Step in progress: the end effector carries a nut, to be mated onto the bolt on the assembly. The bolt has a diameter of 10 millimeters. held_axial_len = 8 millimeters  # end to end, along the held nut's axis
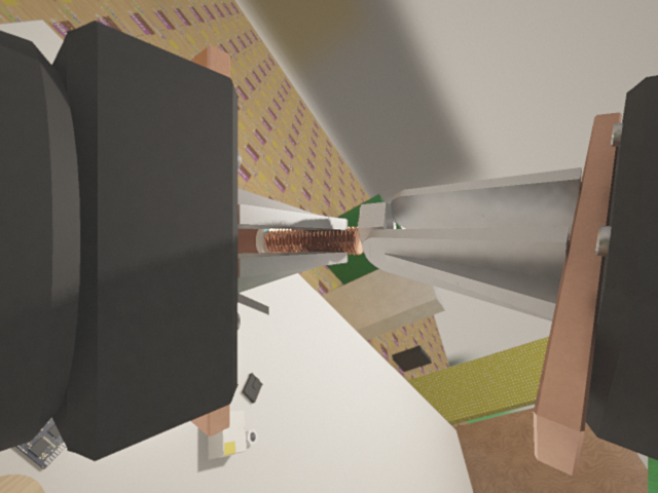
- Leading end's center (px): (365, 229)
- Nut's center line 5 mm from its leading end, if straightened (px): (379, 228)
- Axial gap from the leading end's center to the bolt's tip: 3.3 mm
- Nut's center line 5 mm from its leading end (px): (380, 228)
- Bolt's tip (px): (360, 240)
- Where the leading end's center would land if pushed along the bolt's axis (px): (356, 229)
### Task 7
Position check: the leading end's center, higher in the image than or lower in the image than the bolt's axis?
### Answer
Higher
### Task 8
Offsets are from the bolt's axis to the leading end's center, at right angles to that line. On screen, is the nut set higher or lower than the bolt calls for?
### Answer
higher
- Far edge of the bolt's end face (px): (364, 240)
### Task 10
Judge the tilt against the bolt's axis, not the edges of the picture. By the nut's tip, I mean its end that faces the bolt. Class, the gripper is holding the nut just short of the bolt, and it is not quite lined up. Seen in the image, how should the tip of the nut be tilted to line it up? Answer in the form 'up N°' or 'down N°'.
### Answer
up 3°
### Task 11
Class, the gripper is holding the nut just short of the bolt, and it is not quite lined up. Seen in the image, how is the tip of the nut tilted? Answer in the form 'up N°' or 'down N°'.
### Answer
down 3°
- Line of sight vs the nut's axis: 73°
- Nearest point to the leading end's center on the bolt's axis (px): (368, 240)
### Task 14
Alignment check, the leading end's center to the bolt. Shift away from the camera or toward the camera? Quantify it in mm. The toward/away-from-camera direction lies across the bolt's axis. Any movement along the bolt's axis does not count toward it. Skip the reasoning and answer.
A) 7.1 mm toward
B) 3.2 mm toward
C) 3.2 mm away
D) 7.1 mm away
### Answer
C
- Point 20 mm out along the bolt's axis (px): (416, 240)
